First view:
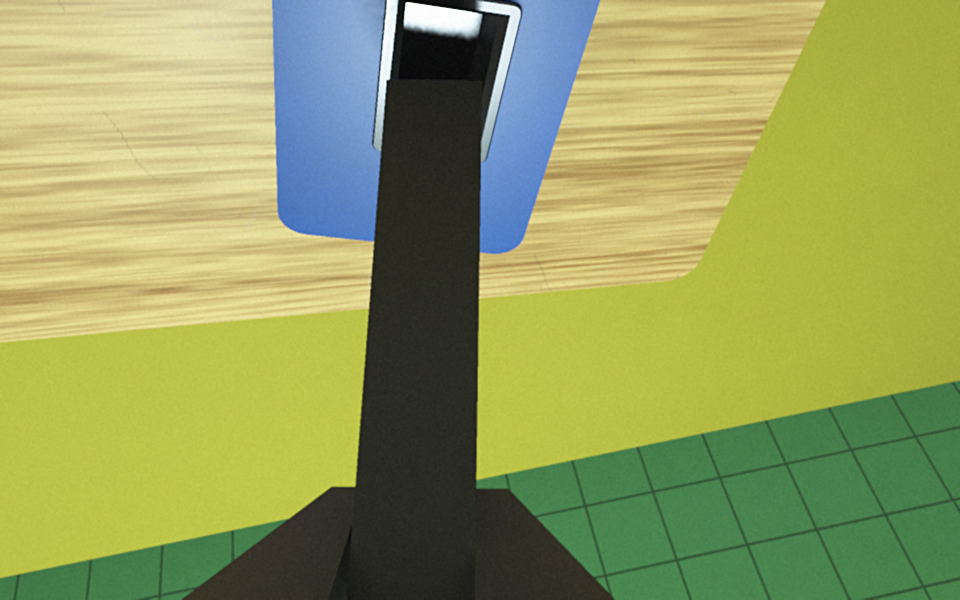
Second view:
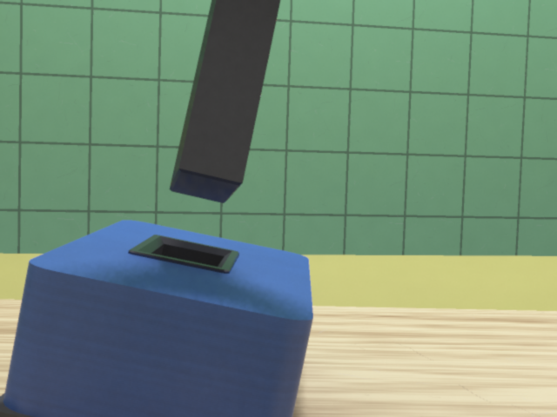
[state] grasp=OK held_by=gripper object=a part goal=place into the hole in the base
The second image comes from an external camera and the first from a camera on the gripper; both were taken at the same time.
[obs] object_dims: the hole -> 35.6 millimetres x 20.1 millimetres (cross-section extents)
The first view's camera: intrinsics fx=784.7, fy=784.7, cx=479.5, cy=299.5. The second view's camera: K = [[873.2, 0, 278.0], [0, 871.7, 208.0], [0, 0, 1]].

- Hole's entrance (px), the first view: (441, 84)
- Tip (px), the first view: (438, 130)
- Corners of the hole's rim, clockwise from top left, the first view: (406, 7), (499, 21), (471, 149), (390, 139)
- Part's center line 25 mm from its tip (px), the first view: (433, 234)
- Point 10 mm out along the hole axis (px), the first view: (441, 111)
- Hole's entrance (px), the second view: (188, 250)
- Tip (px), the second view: (203, 188)
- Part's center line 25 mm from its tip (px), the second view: (220, 109)
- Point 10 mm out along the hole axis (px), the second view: (194, 218)
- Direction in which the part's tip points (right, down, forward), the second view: [-0.19, 0.96, -0.19]
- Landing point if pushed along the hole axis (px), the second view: (190, 252)
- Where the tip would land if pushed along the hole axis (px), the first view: (438, 75)
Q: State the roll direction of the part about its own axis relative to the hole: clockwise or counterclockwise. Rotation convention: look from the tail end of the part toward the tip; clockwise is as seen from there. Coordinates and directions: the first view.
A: Counterclockwise
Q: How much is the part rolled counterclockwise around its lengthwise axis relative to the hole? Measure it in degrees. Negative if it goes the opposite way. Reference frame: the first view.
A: 10
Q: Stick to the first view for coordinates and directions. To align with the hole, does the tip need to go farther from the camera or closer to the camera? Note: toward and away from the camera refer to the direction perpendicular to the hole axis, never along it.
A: Farther
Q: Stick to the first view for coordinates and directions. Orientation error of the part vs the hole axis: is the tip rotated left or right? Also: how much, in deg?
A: 2 degrees right
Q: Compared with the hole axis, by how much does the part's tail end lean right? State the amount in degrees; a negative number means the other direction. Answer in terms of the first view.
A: -2
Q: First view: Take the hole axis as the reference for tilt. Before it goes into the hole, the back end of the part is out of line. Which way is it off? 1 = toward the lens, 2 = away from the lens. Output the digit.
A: 2
